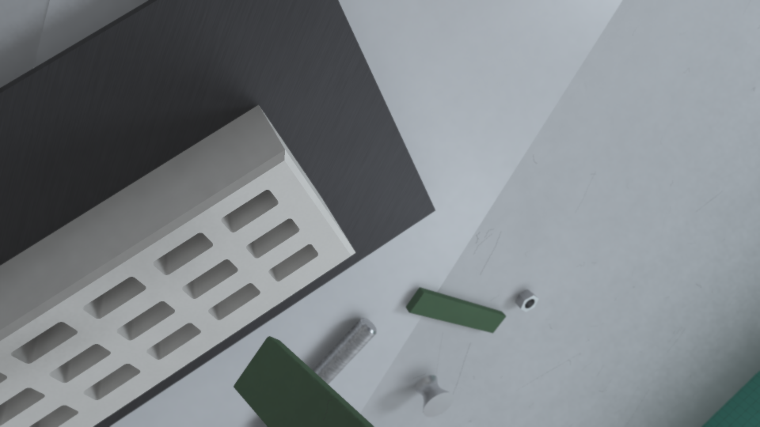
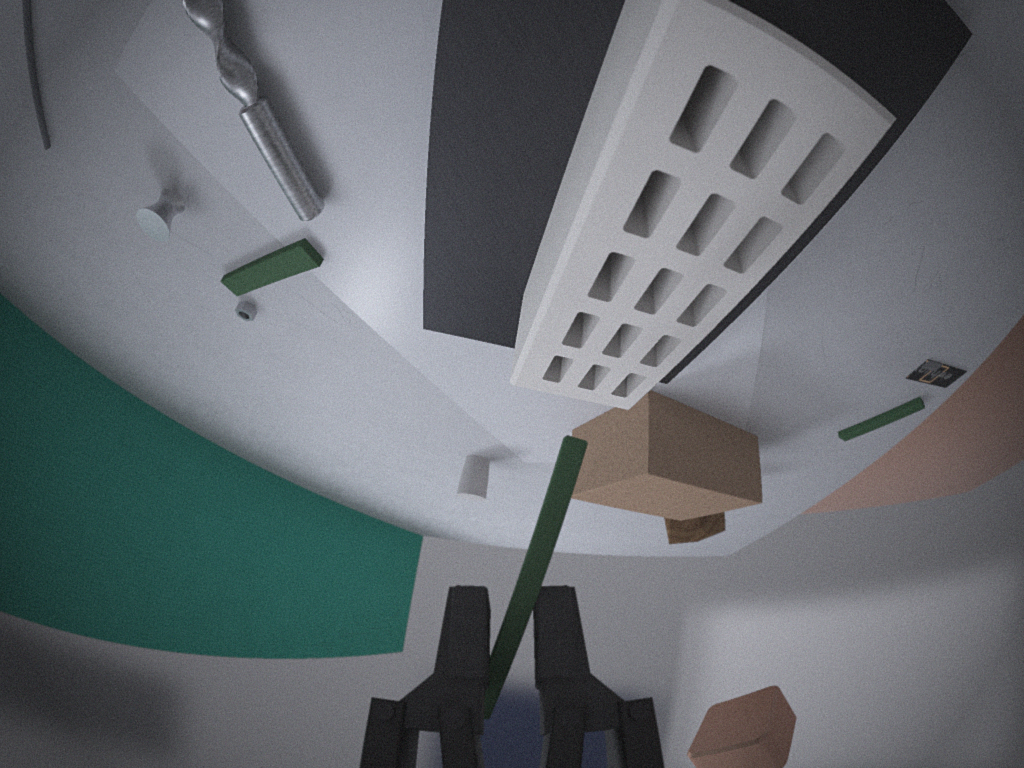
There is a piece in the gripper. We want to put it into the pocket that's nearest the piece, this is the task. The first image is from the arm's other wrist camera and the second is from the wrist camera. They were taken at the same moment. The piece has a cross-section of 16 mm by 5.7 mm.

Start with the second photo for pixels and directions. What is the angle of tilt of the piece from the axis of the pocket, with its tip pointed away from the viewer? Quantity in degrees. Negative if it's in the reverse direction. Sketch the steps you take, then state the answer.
If it were straight, the piece would be seen about 69° from end-on
It's seen about 87° from end-on
Its back end leans 87 - 69 = 18° away from the viewer, so its tip points toward the viewer
Answer: -18
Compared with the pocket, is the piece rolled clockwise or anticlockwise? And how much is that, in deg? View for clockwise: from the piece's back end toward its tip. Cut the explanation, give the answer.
Anticlockwise, 12 degrees
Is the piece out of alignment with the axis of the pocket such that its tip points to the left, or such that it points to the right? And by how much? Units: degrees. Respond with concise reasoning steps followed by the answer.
Tip at (575, 438)
50 mm back along its center line: (515, 618)
If it were straight, that would be at (552, 643)
The difference has a component of 42.4 px to the left
At about 4.14 px/mm, that's 42.4 / 4.14 = 10.2 mm
Its back end leans asin(10.2 / 50) = 12° that way, so its tip points to the right
Answer: Right, 12 degrees
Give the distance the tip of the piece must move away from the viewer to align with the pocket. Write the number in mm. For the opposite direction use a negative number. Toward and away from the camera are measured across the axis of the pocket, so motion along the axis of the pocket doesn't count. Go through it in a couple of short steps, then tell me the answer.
The second photo: tip at (575, 438), pocket at (579, 331)
The first photo: tip at (256, 362), pocket at (234, 301)
Let g be the gap along the axis, d the offset away from the second photo's camera, and s the offset to the right in the second photo
s ≈ 0.8 mm
In the second photo it looks 26.7 mm out along the axis: 0.81 g + 0.59 d = 26.7
In the first photo it looks 17.5 mm out along the axis: 0.66 g - 0.51 d - 0.55 s = 17.5
Solving: g = 30.2 mm, d = 3.9 mm
Answer: -3.9
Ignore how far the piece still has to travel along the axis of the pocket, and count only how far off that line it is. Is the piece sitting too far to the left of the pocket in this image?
No
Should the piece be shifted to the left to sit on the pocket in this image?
Yes
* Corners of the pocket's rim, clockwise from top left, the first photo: (206, 310), (250, 281), (261, 293), (218, 321)
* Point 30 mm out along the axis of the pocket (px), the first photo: (249, 371)
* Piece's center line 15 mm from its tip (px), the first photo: (288, 394)
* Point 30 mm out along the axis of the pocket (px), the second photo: (572, 431)
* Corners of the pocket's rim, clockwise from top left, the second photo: (578, 311), (601, 316), (581, 349), (560, 344)
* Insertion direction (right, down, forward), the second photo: [0.14, -0.87, 0.47]
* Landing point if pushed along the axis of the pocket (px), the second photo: (582, 339)
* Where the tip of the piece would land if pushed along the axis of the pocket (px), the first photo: (240, 292)
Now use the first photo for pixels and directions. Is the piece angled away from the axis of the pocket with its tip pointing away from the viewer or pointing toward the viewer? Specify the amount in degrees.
Away, 3 degrees
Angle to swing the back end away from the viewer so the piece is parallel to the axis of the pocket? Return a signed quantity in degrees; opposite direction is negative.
+3
